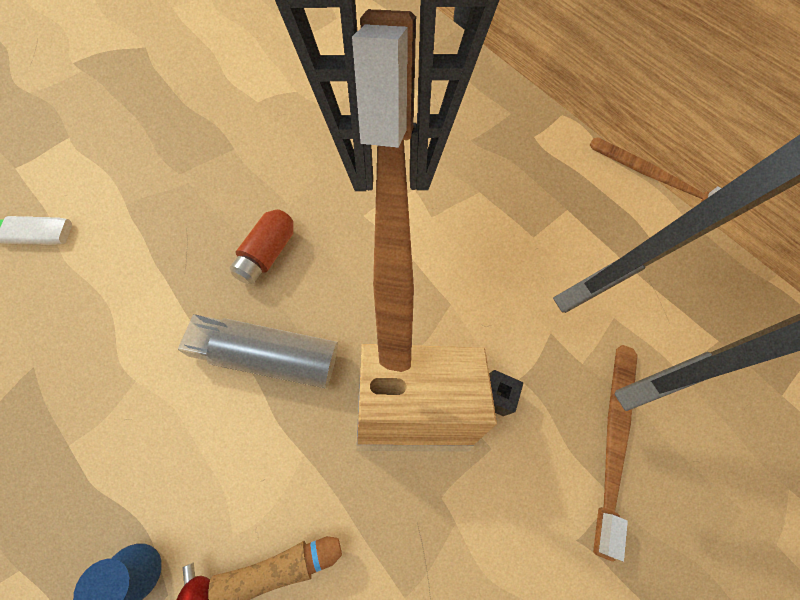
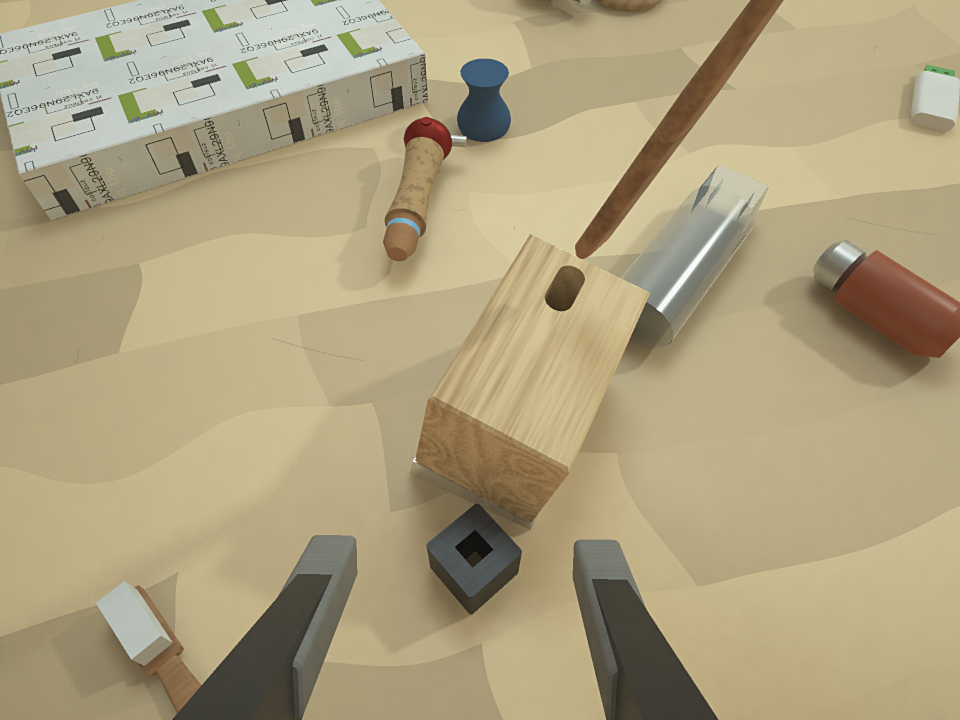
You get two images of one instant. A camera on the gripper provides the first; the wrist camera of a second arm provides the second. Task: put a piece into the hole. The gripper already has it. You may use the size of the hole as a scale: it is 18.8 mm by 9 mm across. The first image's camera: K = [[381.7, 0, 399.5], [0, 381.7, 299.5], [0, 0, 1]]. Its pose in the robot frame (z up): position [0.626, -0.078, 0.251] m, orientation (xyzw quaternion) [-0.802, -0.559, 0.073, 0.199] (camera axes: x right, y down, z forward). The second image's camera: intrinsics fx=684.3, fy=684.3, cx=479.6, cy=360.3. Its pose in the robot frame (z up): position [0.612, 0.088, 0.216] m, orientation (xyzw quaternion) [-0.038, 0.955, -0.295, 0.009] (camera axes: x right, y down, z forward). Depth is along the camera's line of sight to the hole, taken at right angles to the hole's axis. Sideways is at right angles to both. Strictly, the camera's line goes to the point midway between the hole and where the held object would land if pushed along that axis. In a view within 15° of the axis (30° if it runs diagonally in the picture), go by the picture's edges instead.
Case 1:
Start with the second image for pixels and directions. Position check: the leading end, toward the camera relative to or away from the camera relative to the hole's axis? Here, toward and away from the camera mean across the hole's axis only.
Toward
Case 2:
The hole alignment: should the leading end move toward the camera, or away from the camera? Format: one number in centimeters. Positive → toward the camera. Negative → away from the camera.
-0.16
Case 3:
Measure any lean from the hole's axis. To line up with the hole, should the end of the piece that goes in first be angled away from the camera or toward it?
away
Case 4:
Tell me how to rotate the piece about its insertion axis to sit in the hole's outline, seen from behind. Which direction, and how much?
Counterclockwise, 14 degrees
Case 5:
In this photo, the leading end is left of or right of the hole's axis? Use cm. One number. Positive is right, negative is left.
0.10
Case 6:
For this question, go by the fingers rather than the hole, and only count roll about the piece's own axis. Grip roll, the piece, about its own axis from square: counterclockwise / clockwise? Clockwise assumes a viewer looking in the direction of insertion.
Clockwise
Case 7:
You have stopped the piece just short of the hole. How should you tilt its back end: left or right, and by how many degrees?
Left, 9°
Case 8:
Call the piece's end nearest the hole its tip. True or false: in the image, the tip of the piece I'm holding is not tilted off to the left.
False
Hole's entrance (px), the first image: [388, 386]
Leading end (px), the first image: [395, 367]
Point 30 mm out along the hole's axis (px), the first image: [393, 361]
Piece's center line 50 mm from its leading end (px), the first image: [393, 296]
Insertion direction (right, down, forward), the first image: [-0.10, 0.55, 0.83]
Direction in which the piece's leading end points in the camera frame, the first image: [0.00, 0.67, 0.75]
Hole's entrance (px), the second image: [565, 287]
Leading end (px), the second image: [586, 250]
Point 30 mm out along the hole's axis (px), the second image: [594, 223]
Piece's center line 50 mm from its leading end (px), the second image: [688, 109]
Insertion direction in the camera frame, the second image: [-0.16, 0.49, 0.86]
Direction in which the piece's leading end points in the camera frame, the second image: [-0.33, 0.49, 0.80]
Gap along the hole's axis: 2.09 cm
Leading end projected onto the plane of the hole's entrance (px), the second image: [566, 293]
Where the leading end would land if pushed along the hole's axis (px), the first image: [391, 384]
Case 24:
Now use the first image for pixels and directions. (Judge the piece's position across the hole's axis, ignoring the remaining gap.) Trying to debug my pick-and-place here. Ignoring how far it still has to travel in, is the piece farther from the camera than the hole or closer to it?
Farther
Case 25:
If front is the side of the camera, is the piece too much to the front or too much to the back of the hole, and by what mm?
Too much to the back, 1.4 mm.
